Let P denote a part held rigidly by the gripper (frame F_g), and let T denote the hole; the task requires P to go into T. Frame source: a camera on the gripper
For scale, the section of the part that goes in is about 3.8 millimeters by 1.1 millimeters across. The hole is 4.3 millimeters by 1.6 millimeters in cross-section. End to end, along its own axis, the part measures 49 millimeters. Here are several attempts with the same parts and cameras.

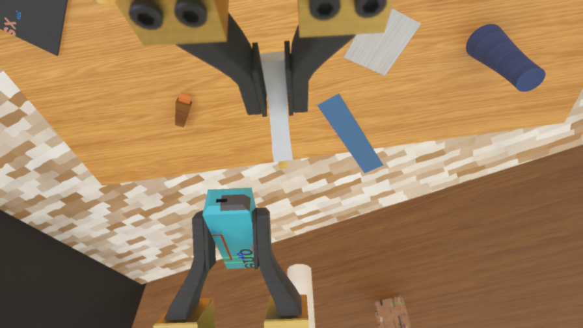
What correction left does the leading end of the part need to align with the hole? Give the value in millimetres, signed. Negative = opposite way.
26.7
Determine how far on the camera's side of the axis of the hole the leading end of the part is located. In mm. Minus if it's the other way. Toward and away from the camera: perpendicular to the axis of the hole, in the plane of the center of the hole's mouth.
-8.0
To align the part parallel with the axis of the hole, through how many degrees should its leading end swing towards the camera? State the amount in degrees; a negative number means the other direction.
0
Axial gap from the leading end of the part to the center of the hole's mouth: 2.3 mm

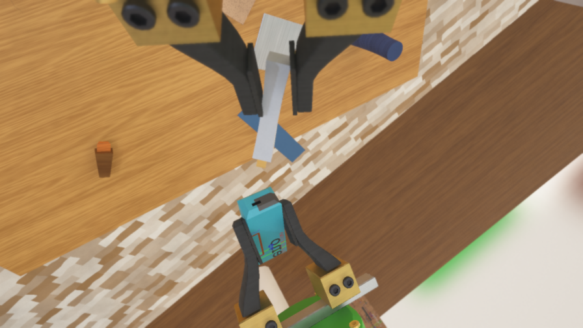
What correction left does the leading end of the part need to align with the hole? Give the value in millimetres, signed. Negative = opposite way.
5.0
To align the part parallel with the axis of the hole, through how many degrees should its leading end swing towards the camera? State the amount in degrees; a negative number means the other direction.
3
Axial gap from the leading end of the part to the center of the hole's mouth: 25.7 mm

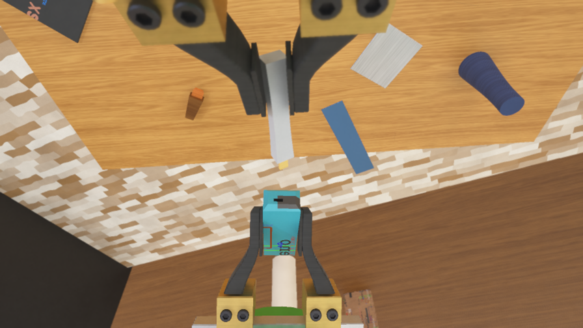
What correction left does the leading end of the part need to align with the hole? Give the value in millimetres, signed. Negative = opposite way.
1.7
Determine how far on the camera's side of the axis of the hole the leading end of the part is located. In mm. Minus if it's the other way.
2.1
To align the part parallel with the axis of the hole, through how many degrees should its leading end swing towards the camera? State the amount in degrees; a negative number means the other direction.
-2
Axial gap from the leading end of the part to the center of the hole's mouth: 26.5 mm

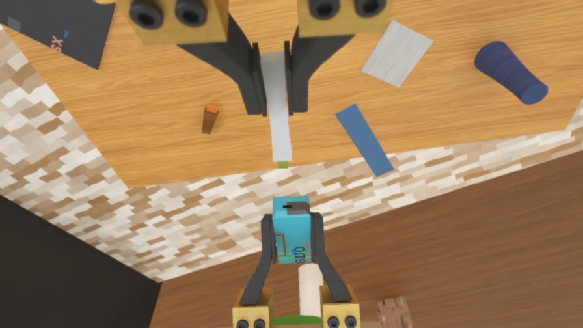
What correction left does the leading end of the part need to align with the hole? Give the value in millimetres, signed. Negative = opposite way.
0.0
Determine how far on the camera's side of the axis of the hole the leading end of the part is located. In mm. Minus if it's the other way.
0.0
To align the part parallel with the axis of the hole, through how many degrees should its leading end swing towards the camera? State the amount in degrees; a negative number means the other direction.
0
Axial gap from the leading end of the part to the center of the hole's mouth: 27.6 mm

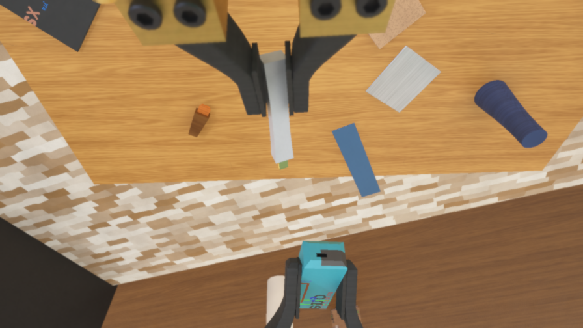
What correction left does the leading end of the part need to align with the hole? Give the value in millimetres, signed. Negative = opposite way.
-23.5
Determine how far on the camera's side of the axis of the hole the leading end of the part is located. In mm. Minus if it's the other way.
-21.4
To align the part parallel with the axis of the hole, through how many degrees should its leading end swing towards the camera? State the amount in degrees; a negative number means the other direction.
2
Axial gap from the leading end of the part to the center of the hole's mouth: 23.8 mm
